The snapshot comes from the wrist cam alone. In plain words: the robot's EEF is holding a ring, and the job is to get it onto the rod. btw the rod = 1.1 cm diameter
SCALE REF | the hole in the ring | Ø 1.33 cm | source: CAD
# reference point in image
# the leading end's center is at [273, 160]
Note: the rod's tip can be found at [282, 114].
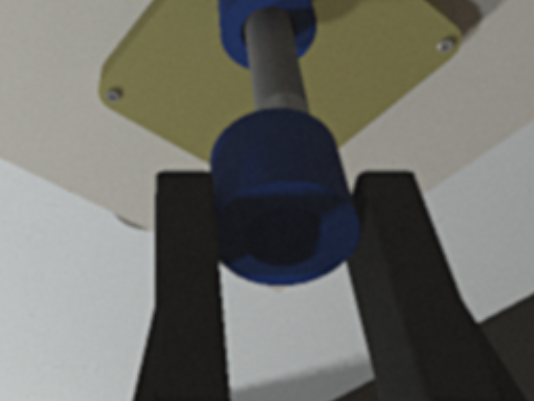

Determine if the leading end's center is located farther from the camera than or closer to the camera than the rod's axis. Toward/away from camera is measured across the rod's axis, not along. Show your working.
Leading end at [273, 160], rod at [282, 114]
Gap along the axis ≈ 17.6 mm
Pushed straight on, it lands at [264, 101]
Its miss has a component of 16.1 px closer to the camera
Scale that way ≈ 3.81 px/mm
Offset = 16.1 / 3.81 = 4.2 mm
Answer: Closer
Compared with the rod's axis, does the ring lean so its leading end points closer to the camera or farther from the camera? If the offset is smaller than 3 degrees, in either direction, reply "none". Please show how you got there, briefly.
If it were straight, the ring would be seen about 43° from end-on
It's seen about 38° from end-on
Its back end leans 43 - 38 = 5° closer to the camera, so its leading end points farther from the camera
Answer: Farther
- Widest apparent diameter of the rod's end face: 54 px
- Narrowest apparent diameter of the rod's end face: 41 px
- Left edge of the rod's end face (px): [256, 118]
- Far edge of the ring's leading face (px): [281, 206]
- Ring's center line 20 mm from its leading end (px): [284, 236]
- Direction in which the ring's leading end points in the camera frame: [0.05, -0.64, 0.77]
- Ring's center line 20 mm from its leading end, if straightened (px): [285, 244]
